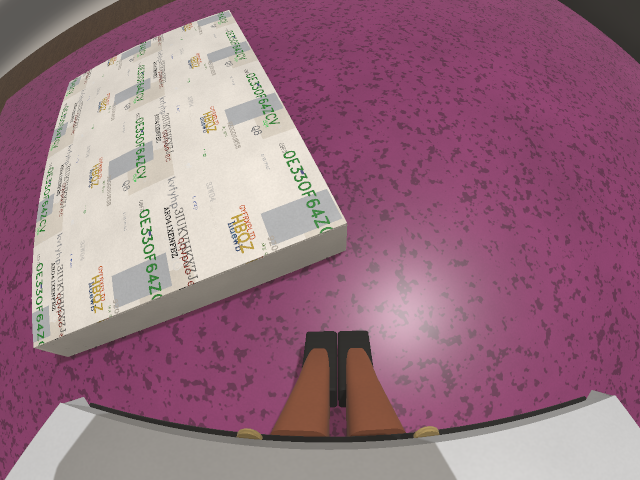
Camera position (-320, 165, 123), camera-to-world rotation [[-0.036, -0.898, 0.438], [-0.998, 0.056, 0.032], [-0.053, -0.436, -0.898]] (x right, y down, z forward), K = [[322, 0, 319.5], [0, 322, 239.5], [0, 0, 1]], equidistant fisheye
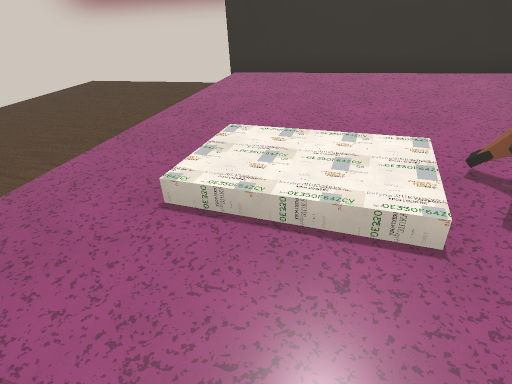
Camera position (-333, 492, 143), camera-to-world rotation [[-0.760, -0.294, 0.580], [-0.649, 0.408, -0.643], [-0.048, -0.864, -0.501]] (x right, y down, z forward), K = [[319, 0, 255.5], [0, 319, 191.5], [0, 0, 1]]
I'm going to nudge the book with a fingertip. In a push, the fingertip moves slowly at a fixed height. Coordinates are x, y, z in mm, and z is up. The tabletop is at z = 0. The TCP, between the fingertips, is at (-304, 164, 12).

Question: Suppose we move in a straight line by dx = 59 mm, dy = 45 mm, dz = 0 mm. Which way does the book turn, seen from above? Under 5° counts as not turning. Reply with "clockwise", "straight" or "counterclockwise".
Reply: straight
